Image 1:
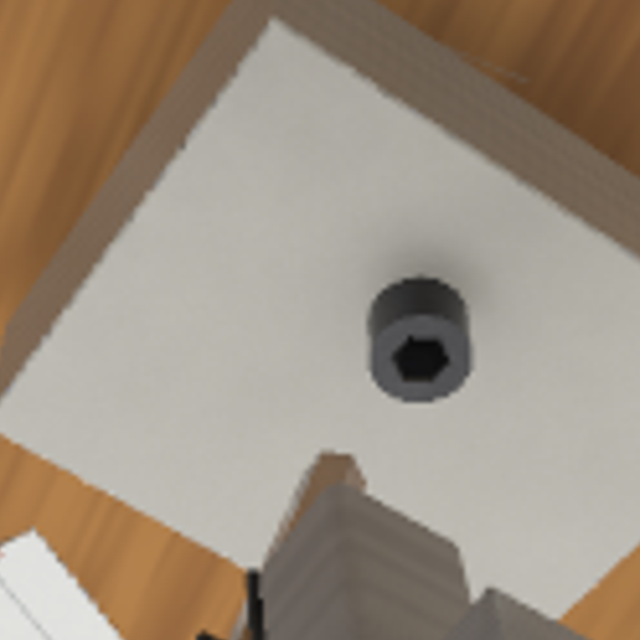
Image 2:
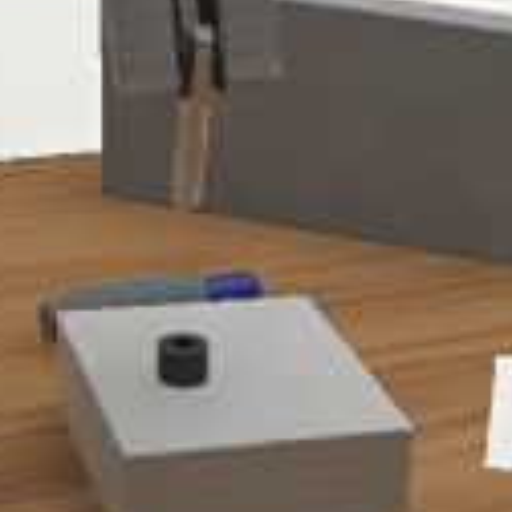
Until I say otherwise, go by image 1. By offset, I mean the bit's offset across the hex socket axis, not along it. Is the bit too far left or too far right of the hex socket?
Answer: left

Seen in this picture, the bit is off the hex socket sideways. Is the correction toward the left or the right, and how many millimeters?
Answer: Toward the right, 7.2 mm

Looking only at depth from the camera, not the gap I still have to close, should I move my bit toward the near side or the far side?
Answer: Toward the far side.
